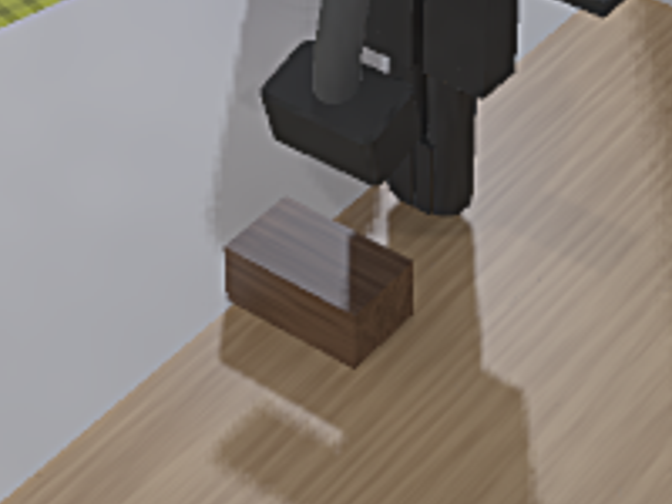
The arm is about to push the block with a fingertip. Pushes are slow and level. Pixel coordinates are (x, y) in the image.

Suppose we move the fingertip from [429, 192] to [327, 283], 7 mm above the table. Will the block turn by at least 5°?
No.
